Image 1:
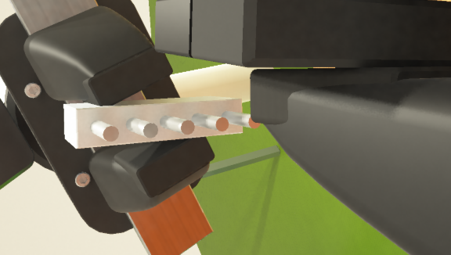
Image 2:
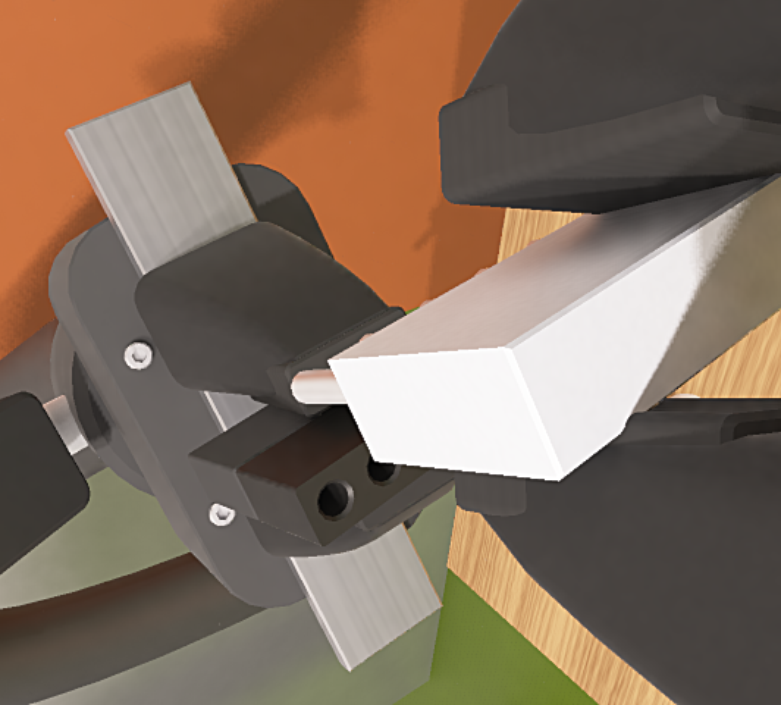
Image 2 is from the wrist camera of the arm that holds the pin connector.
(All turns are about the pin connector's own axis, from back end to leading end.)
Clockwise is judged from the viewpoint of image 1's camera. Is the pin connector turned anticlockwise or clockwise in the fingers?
Clockwise
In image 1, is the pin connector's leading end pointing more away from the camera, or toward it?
Toward
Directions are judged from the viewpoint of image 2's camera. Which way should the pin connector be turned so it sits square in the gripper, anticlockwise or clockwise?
Clockwise
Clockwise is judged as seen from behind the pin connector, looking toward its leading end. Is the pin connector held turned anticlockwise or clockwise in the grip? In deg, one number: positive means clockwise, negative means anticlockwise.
-25.1
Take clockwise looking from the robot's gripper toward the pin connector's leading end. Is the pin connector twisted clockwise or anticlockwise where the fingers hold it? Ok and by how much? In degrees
Anticlockwise, 25.1°
